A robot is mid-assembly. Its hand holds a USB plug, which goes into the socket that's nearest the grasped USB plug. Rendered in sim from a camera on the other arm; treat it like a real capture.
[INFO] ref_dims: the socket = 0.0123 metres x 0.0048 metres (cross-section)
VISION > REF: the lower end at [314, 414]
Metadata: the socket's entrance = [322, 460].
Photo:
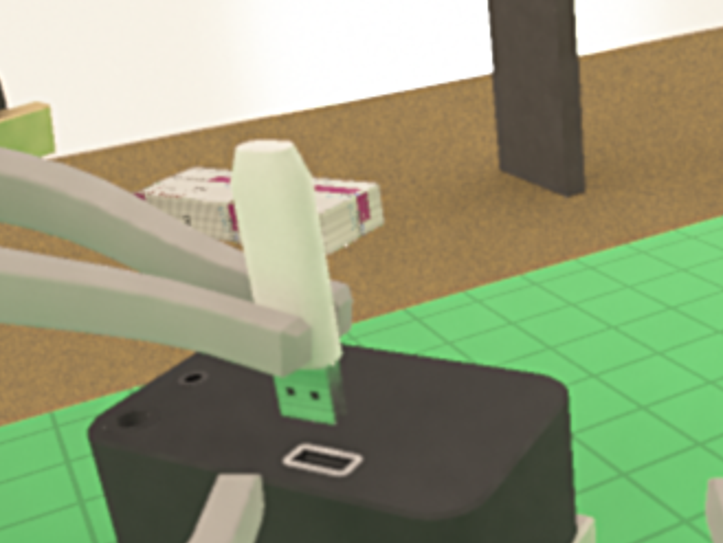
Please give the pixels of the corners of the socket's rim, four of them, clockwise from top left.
[289, 460], [303, 448], [356, 459], [342, 472]

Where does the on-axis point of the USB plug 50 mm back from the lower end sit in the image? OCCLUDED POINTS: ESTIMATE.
[266, 154]

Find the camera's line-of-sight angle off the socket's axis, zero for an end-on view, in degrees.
59 deg

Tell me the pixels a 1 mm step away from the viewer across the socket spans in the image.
2.7

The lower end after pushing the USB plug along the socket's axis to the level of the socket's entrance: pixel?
[322, 459]

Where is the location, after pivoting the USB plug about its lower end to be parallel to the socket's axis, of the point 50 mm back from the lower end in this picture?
[268, 153]

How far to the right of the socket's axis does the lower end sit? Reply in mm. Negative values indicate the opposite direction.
0.0

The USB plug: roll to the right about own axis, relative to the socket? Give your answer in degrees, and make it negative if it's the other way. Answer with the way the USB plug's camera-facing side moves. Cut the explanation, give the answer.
2

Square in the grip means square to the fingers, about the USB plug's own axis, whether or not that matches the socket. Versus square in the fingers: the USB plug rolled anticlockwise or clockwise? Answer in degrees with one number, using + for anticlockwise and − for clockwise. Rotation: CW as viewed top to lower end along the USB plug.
0

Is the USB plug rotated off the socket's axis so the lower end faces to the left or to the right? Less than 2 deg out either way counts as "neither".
neither
